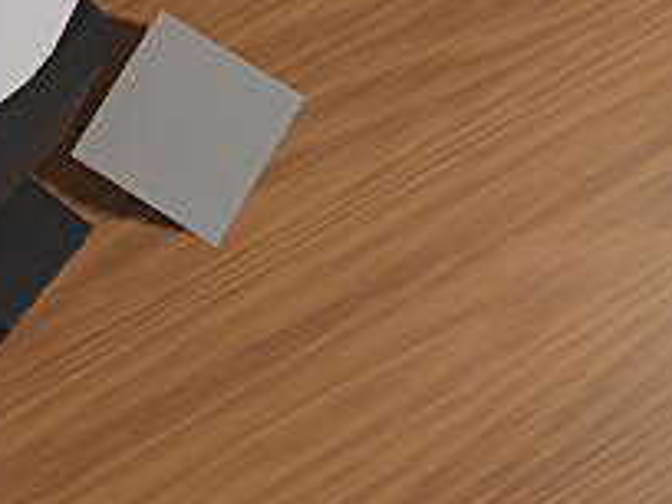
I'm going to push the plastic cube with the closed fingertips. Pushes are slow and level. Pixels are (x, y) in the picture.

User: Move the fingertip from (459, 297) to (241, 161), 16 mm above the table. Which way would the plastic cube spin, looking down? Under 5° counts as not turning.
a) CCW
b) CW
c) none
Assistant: c
